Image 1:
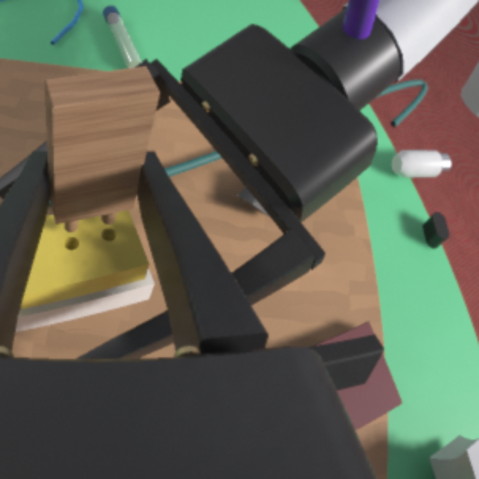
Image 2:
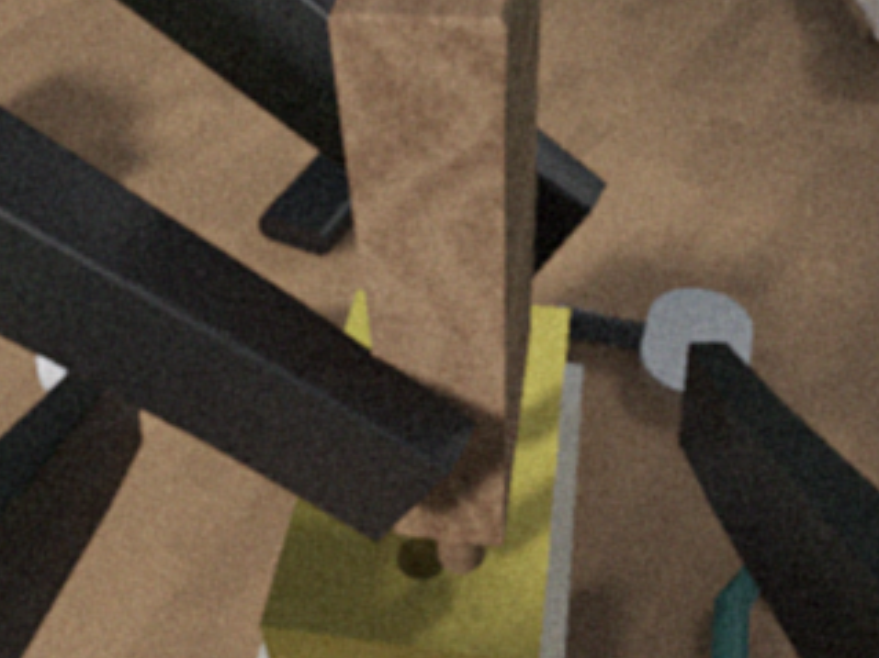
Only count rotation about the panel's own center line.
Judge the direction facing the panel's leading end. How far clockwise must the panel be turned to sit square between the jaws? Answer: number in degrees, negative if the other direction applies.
-14.9
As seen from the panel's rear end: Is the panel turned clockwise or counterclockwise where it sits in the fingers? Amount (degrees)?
14.9° counterclockwise
